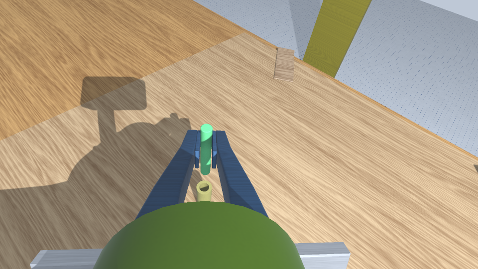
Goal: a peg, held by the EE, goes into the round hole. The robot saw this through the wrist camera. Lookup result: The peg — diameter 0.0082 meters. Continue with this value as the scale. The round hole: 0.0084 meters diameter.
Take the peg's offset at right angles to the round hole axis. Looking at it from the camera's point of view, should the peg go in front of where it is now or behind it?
front
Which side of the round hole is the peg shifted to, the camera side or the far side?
The far side, 7.7 mm.
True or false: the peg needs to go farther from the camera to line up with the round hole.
False
